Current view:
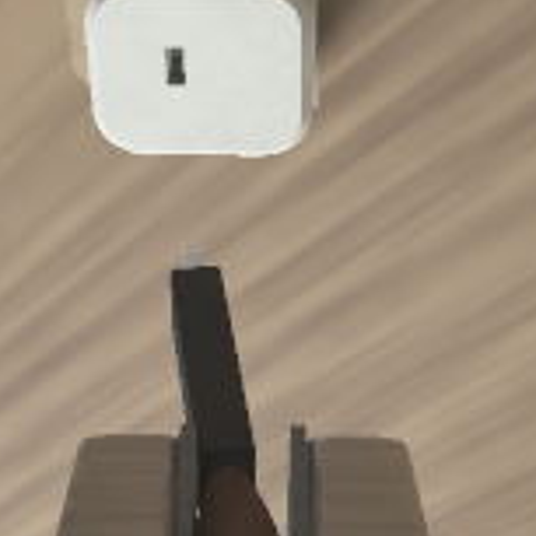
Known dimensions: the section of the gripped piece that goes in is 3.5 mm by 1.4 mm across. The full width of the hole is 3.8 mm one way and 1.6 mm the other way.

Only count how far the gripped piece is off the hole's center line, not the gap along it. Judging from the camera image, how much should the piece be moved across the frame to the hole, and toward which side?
3.6 mm toward the left
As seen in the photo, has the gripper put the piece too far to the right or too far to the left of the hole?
It has put it too far to the right.
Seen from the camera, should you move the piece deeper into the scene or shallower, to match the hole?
Shallower
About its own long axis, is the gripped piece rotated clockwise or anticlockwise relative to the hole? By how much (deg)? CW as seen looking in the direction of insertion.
clockwise, 2°
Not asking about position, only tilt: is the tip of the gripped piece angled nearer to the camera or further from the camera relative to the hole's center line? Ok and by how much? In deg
further, 8°
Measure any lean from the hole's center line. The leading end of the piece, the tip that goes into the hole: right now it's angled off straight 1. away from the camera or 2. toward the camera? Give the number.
1
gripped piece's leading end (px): (191, 267)
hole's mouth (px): (175, 66)
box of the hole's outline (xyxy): [164, 47, 185, 85]
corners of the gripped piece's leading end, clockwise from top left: (182, 249), (198, 248), (199, 284), (183, 285)
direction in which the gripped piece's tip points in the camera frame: [-0.10, -0.65, 0.75]
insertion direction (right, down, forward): [0.07, -0.73, 0.68]
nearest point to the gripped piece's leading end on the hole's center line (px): (153, 212)
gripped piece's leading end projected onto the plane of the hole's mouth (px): (209, 119)
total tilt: 12°
